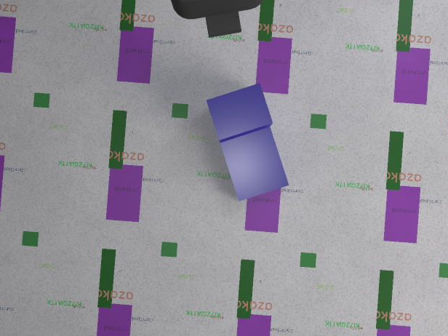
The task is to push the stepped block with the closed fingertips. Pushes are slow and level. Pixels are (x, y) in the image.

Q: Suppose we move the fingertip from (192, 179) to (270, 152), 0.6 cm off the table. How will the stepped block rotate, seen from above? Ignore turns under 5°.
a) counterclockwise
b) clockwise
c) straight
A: a
